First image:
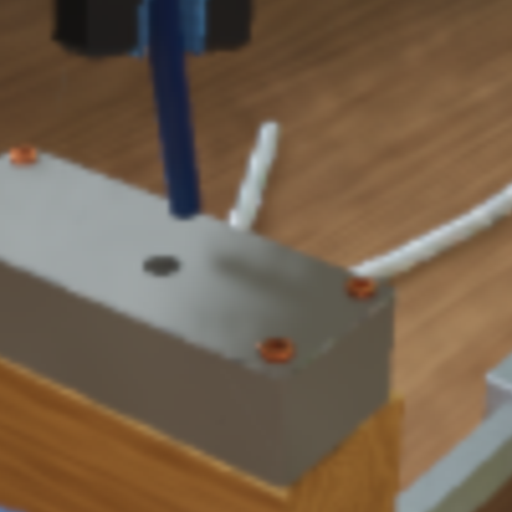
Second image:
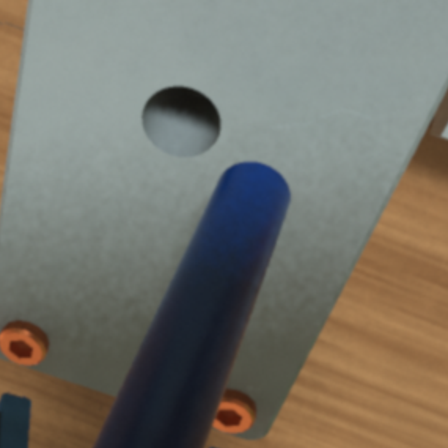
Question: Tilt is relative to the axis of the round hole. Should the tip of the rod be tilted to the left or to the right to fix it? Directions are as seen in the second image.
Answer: The tip should be tilted to the left.

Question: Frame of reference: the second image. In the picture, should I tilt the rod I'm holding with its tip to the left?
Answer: Yes

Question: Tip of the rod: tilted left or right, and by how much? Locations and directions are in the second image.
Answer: Right by 5°

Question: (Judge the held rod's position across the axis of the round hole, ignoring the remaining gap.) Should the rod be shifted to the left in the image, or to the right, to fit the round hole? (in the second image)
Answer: It should be shifted to the left.
